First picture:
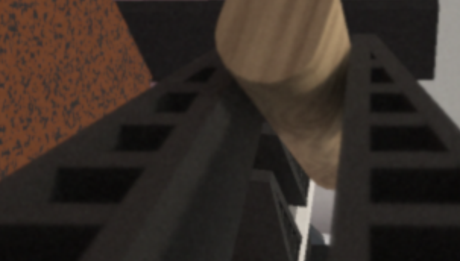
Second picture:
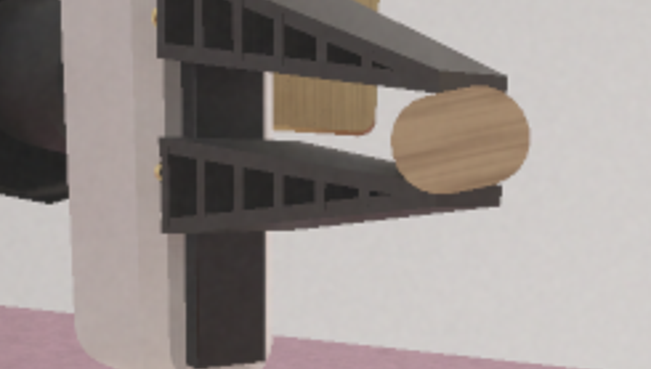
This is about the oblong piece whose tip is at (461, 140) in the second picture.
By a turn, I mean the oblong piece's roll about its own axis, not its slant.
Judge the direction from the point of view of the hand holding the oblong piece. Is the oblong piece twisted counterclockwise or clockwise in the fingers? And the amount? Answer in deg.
clockwise, 16°
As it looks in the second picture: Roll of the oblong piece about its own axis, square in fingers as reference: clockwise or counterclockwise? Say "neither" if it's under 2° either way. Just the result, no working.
counterclockwise
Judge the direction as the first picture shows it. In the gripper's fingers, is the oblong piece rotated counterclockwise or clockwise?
clockwise
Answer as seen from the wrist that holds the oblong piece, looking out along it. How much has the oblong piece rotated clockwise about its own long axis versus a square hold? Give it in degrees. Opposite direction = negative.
16
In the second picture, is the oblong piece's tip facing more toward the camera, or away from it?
toward
